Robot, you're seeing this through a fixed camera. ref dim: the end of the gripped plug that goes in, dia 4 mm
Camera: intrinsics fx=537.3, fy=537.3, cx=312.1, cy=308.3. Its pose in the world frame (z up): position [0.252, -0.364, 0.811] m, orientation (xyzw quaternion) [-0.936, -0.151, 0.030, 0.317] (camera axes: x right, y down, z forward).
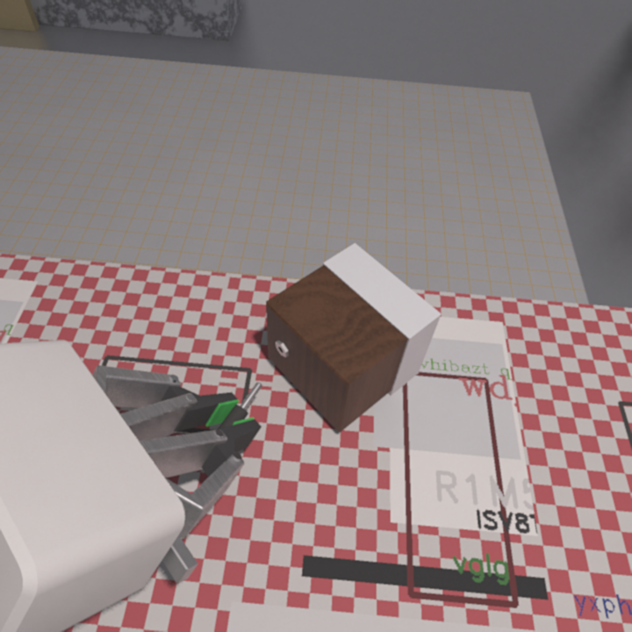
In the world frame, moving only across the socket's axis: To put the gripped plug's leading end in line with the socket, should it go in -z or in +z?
+z

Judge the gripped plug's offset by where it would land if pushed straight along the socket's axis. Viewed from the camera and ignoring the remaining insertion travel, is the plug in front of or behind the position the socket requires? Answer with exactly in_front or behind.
behind

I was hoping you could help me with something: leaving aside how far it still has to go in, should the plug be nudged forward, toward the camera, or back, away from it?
forward

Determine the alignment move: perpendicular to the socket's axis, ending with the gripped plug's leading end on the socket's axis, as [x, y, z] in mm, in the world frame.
[-5.6, 3.4, 7.6]

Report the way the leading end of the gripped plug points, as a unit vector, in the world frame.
[0.24, 0.96, 0.12]

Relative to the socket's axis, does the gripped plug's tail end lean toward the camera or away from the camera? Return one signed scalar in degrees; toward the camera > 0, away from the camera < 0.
+2

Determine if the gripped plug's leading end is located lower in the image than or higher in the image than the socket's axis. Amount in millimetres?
lower, 9 mm

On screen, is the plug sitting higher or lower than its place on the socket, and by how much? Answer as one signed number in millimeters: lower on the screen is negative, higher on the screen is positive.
-9 mm
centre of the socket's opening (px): [280, 349]
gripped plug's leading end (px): [259, 383]
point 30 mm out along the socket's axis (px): [239, 378]
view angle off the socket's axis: 70 degrees
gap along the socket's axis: 21 mm
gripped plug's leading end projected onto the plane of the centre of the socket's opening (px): [287, 363]
